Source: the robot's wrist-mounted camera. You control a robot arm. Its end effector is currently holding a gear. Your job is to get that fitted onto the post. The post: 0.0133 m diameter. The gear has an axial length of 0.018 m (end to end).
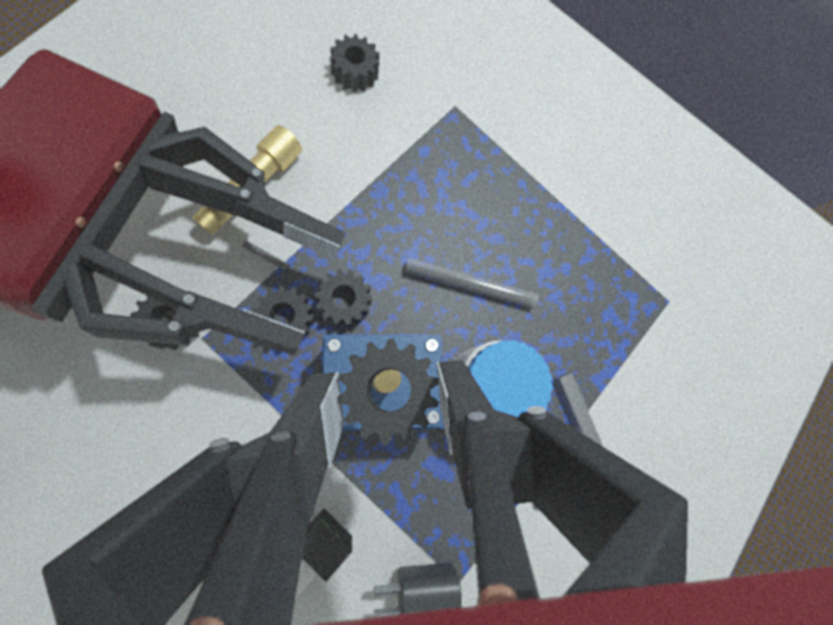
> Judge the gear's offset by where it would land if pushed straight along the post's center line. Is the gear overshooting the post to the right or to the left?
left
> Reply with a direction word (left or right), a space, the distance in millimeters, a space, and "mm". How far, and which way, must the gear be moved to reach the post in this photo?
right 1.3 mm
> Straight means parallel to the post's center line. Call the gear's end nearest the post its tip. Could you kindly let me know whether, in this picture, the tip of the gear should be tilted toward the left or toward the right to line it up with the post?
The tip should be tilted toward the left.
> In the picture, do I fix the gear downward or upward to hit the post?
Fix it upward in the picture.
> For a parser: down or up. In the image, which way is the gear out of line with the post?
down
